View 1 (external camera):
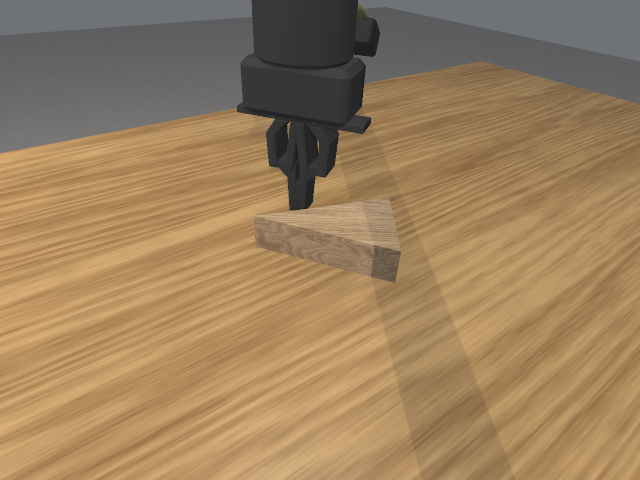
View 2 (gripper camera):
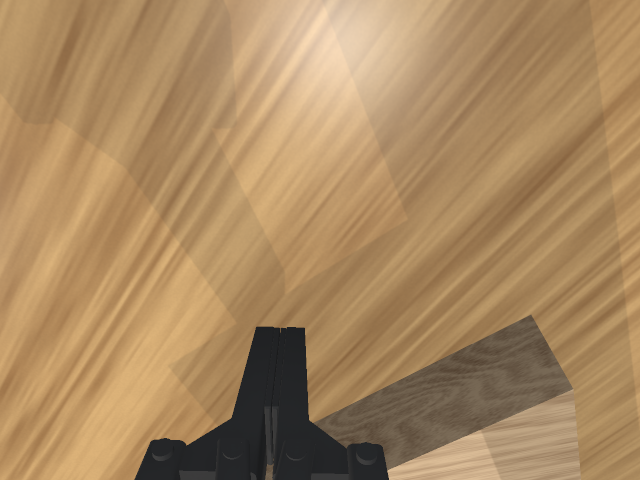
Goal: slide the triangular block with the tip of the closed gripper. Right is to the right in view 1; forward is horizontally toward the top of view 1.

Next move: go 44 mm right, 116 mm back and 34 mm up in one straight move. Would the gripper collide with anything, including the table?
Yes
